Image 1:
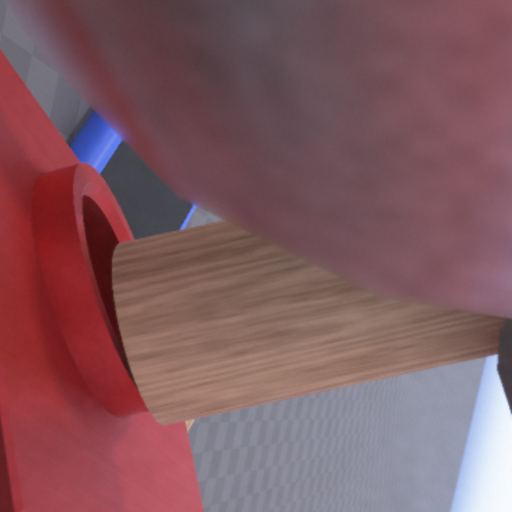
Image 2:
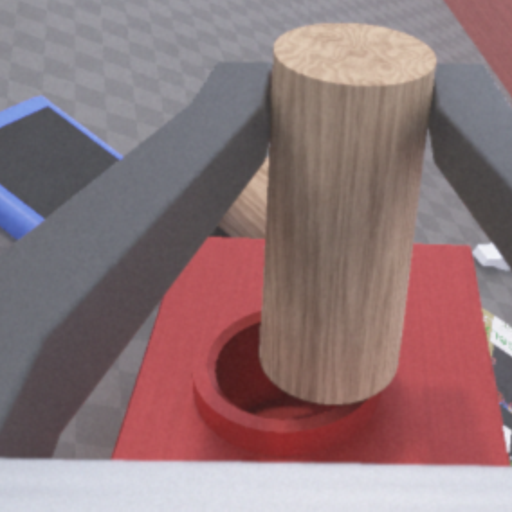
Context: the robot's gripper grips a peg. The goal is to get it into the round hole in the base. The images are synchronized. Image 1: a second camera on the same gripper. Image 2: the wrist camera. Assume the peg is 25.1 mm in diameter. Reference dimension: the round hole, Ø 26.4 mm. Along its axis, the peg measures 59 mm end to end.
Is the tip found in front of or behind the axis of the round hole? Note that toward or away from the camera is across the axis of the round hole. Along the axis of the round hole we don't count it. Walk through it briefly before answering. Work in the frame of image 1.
Image 1: tip at [144, 335], round hole at [125, 287]
Image 2: tip at [329, 353], round hole at [287, 358]
Let g be the gap along the axis, d the offset away from image 1's camera, and s the offset downward in image 1
s ≈ 6.8 mm
In image 1 it looks 0.5 mm out along the axis: 0.98 g + 0.22 d - 0.01 s = 0.5
In image 2 it looks 0.8 mm out along the axis: 0.74 g + 0.62 d + 0.26 s = 0.8
Solving: g = 1.3 mm, d = -3.1 mm
Final answer: in front
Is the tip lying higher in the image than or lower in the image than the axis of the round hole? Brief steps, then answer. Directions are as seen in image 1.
Tip at [144, 335], round hole at [125, 287]
Gap along the axis ≈ 1.2 mm
Pushed straight in, it lands at [136, 337]
Its miss has a component of 50.9 px toward the bottom of the picture
Scale that way ≈ 7.45 px/mm
Offset = 50.9 / 7.45 = 6.8 mm
Final answer: lower
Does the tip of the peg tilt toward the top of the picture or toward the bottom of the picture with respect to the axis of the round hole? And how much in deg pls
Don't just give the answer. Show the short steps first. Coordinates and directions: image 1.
Tip at [144, 335]
20 mm back along its center line: [288, 304]
If it were straight, that would be at [286, 296]
The difference has a component of 7.9 px toward the bottom of the picture
At about 7.48 px/mm, that's 7.9 / 7.48 = 1.1 mm
Its tail end leans asin(1.1 / 20) = 3° that way, so its tip points toward the top of the picture
Final answer: up, 3°
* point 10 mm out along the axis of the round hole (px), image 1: [195, 268]
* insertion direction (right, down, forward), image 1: [-0.97, 0.26, 0.02]
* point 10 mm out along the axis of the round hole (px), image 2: [287, 314]
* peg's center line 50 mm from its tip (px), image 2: [350, 105]
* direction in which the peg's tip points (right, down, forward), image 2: [-0.07, 0.91, 0.41]
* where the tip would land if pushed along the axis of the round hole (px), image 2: [329, 358]
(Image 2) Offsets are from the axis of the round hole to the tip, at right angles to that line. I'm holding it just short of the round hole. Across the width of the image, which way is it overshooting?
To the right.
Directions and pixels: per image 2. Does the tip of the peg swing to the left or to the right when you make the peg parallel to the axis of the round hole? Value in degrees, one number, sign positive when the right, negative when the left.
3
